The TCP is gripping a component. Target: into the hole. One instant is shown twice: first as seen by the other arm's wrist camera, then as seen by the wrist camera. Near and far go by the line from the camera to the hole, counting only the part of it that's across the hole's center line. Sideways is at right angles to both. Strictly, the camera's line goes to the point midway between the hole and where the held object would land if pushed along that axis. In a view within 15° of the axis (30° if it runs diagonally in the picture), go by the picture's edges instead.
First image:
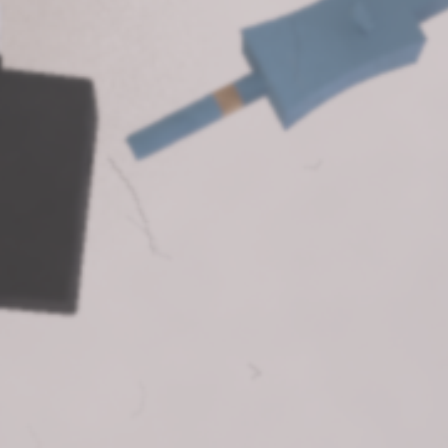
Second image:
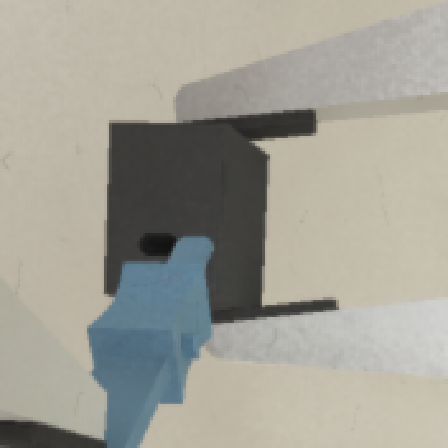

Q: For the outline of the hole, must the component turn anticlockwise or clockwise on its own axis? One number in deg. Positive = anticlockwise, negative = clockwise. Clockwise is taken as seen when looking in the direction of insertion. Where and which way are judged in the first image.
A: 0
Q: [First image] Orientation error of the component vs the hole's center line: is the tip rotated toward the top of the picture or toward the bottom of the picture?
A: Down
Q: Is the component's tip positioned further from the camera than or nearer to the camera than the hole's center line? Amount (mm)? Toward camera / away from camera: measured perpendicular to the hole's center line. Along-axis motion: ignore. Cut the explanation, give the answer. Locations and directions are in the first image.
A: 5.5 mm nearer
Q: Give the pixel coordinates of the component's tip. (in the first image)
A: (130, 150)
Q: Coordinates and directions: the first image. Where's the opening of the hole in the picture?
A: (90, 161)
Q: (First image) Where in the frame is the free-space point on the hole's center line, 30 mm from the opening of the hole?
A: (431, 199)
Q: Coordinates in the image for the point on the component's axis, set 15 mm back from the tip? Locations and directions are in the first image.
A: (291, 67)
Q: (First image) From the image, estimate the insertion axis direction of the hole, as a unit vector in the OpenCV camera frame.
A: [-0.98, -0.10, -0.15]
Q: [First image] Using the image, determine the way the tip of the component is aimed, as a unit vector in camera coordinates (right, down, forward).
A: [-0.87, 0.47, -0.12]
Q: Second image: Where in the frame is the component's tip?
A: (196, 244)
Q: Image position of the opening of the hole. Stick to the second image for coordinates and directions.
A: (158, 244)
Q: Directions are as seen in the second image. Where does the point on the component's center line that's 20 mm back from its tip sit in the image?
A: (150, 337)
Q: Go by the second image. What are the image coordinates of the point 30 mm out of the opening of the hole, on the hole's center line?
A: (34, 192)
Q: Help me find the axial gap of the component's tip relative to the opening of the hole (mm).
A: 3.4
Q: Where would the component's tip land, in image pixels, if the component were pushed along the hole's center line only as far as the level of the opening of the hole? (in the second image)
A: (207, 248)
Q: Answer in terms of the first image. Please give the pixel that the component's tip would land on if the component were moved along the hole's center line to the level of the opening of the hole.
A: (88, 145)
